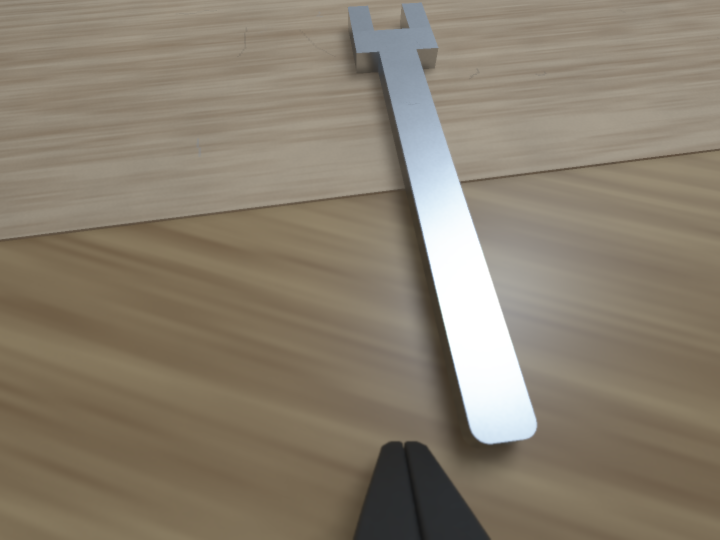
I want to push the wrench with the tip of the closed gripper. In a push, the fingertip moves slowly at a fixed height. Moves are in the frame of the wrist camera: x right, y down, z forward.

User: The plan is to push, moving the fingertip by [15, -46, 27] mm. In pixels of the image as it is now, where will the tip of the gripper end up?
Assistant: [446, 242]

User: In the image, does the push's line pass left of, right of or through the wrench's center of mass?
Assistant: Right of it

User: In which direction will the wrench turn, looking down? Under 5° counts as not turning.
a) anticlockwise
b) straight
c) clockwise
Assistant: a
